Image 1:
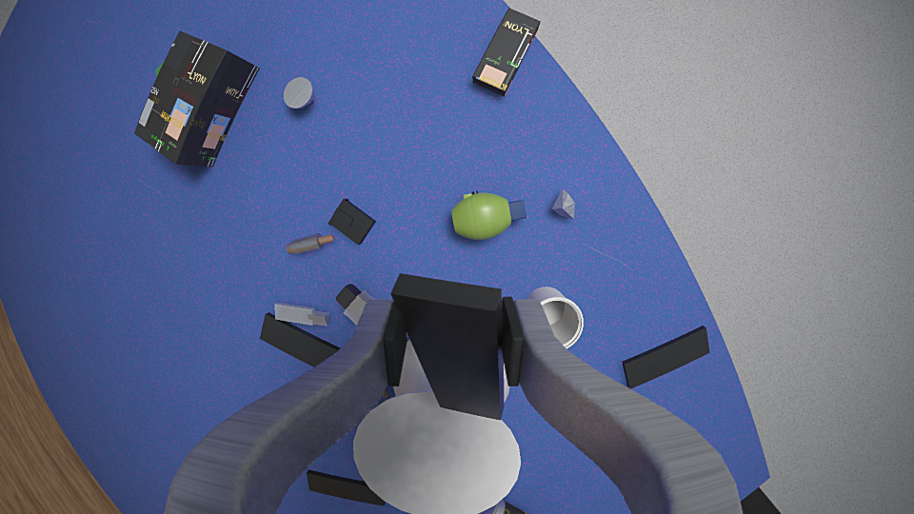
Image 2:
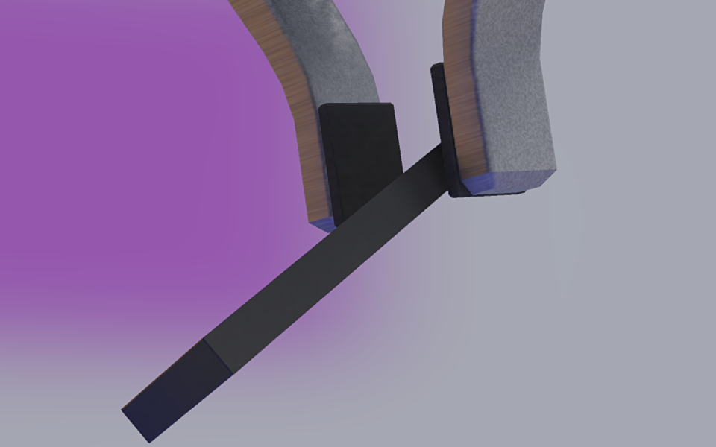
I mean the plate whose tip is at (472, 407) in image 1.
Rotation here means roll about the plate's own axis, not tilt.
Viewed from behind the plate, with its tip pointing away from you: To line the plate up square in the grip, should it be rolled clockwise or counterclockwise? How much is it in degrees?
counterclockwise, 16°

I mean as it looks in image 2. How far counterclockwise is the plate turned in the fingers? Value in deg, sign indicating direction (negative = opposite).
+16

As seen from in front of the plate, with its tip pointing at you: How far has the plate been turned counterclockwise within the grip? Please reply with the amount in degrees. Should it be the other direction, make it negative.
+16

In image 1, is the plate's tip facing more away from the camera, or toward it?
away
